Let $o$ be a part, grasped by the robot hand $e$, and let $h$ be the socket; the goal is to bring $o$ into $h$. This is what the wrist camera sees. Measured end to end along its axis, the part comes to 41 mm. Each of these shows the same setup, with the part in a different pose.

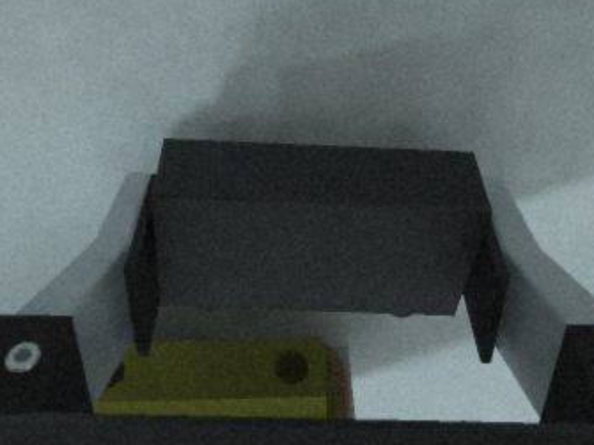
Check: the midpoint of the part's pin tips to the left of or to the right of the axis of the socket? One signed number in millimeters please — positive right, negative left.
24.6
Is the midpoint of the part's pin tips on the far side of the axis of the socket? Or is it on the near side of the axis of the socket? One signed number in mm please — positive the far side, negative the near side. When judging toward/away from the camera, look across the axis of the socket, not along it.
1.0
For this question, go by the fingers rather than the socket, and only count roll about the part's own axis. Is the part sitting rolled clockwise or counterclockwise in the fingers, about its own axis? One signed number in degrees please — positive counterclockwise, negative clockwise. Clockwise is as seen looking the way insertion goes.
1.4
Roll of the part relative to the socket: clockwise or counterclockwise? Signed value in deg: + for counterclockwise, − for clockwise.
-0.4
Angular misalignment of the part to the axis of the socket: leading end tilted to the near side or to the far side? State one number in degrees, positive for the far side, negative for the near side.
7.6
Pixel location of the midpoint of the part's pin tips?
(304, 300)

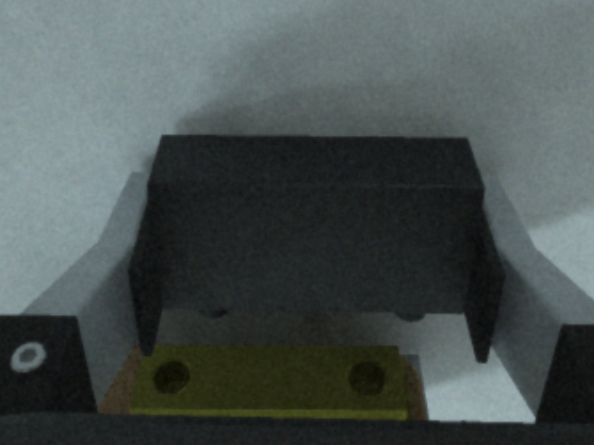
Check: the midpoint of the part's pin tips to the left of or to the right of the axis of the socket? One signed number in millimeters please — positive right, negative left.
9.8
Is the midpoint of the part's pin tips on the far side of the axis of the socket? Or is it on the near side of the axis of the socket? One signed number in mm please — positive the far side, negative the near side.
7.6
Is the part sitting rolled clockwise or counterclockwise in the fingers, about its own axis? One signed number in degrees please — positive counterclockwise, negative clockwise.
0.0
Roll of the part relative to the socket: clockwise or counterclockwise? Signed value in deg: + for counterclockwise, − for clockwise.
0.0
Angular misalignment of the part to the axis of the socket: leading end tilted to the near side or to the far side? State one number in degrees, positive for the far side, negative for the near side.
0.0
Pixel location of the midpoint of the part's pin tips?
(311, 308)

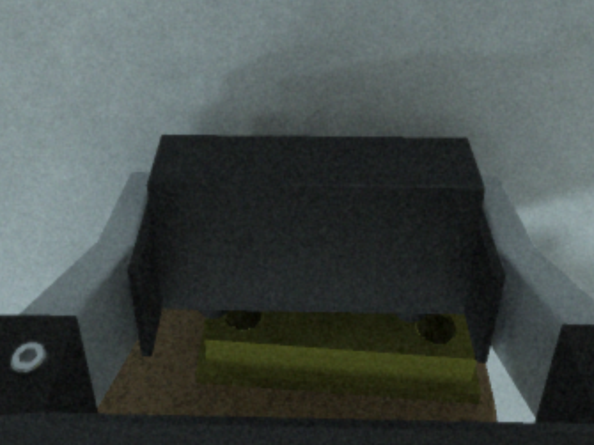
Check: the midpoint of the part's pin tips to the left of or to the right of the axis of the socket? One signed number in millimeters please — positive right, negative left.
-6.3
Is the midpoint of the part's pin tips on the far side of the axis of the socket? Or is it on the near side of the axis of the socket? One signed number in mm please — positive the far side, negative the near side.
-1.2
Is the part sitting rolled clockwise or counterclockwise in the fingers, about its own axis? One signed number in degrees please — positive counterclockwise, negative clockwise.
0.0
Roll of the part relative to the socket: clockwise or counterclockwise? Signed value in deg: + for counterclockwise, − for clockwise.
1.8
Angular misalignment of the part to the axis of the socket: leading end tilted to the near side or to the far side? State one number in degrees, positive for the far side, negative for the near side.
-0.3
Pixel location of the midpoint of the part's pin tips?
(311, 308)

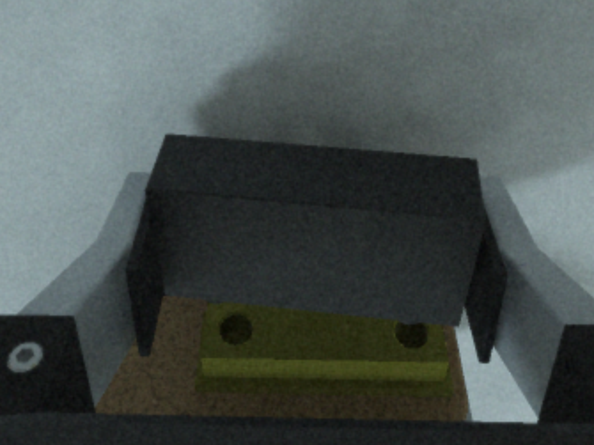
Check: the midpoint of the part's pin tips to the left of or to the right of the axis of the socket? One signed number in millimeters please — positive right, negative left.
-3.1
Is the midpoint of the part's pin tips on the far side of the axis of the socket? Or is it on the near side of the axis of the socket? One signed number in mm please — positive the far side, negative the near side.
-3.7
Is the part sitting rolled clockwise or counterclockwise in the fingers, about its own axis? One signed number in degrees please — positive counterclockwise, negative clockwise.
-5.7
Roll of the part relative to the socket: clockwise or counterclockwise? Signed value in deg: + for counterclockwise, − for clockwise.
-5.7
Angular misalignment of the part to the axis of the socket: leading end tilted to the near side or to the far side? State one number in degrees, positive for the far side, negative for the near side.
0.0
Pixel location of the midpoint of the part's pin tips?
(311, 300)

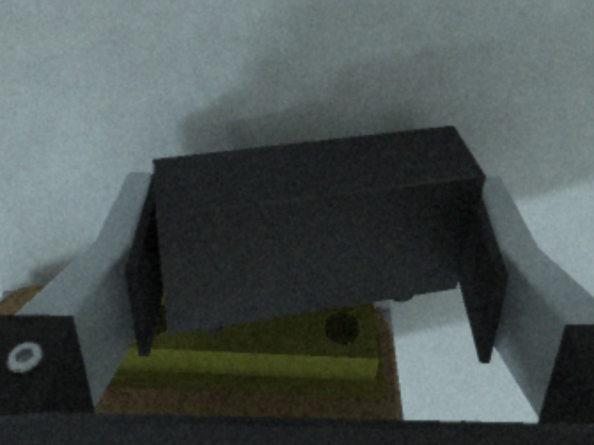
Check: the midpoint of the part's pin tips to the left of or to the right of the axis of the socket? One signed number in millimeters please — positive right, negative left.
12.7
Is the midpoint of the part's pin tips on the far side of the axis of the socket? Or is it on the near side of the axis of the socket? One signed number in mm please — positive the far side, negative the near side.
-0.1
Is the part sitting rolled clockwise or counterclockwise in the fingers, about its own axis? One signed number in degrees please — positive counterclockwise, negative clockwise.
12.9
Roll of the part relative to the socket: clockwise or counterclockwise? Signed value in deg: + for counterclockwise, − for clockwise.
13.0
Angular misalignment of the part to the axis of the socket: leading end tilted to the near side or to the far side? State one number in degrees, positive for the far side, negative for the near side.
-0.1
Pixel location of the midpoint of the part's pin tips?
(307, 304)

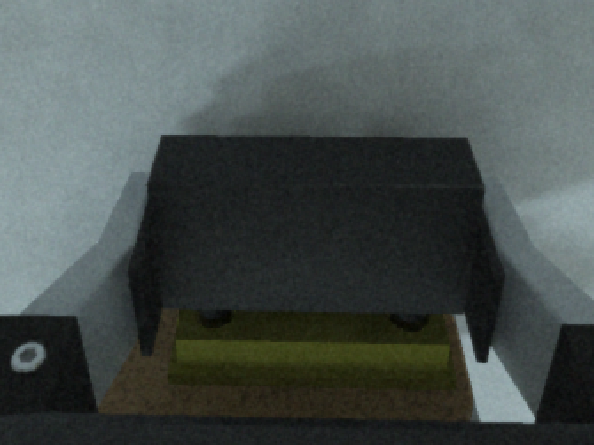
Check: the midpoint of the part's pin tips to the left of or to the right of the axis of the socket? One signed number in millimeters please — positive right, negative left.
0.0
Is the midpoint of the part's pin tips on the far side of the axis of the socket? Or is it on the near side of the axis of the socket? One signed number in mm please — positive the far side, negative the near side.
0.0
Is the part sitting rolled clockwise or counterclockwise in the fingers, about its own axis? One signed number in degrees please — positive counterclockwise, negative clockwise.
0.0
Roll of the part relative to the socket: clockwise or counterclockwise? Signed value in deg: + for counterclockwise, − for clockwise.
0.0
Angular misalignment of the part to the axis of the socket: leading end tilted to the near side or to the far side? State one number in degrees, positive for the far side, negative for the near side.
0.0
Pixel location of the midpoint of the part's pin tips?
(311, 308)

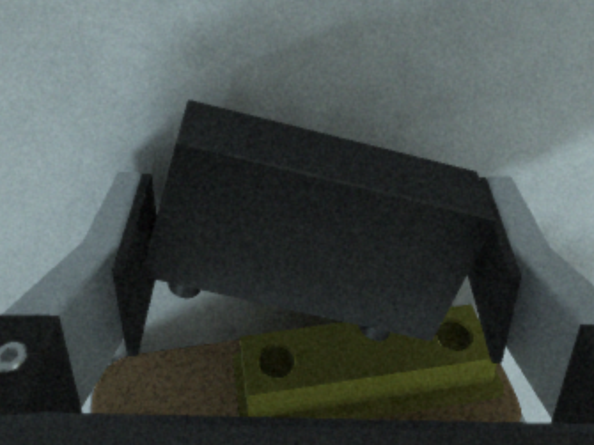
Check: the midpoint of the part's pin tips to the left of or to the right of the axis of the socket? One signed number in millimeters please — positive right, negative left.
-19.5
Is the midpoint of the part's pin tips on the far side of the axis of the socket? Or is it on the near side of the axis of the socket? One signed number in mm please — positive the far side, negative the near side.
-4.9
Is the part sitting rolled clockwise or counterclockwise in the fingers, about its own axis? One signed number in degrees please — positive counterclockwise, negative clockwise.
0.5
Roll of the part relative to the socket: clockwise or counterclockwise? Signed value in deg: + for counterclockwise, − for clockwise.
-10.5
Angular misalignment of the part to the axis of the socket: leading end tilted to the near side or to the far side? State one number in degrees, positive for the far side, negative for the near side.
-4.2
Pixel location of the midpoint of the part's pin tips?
(279, 307)

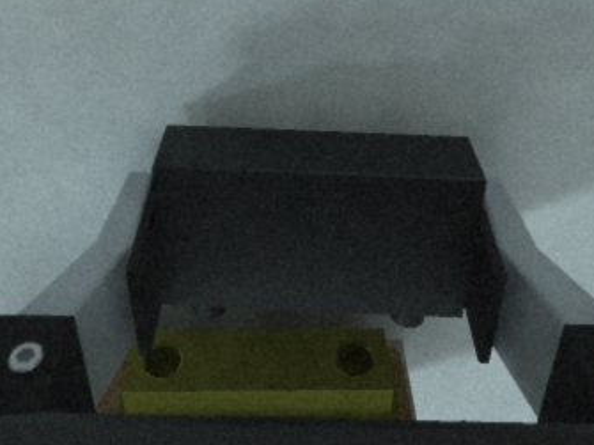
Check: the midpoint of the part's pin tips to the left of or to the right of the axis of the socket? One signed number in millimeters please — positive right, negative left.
10.9
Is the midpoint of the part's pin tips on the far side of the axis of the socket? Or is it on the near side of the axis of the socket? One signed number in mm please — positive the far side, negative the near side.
2.3
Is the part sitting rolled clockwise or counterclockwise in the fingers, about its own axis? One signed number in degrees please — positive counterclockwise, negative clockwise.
0.1
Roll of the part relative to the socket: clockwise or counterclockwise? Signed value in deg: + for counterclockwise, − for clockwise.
-1.8
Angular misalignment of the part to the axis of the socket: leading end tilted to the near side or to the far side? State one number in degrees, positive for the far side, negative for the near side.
-5.1
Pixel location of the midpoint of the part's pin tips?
(308, 312)
